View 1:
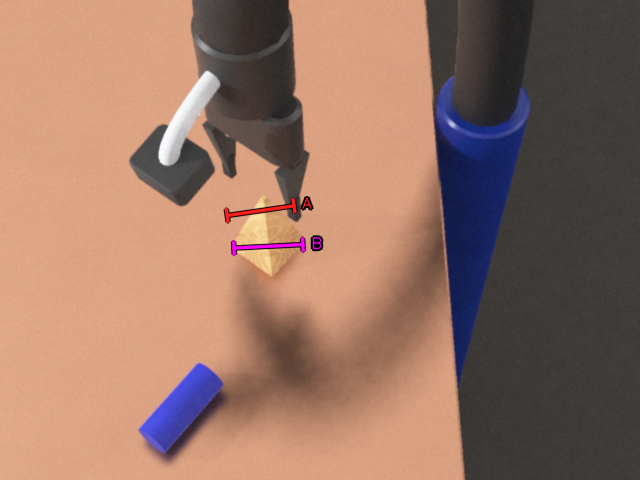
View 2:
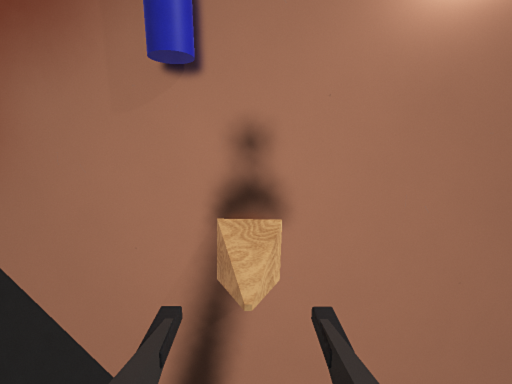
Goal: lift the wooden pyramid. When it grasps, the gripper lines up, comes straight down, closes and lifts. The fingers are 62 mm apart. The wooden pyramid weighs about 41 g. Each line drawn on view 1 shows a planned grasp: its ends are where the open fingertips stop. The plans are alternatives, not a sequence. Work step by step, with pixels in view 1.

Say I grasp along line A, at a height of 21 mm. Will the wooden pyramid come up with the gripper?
Open fingertips: (227, 215) and (293, 205)
Way in: clear.
The fingers overlap it by 10 mm from their tips.
They meet a corner or a slope.
That's too steep for friction to hold.
Answer: No.

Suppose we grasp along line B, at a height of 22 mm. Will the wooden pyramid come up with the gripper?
Open fingertips: (233, 248) and (302, 244)
Way in: clear.
The fingers overlap it by 27 mm from their tips.
They meet a corner or a slope.
That's too steep for friction to hold.
Answer: No.
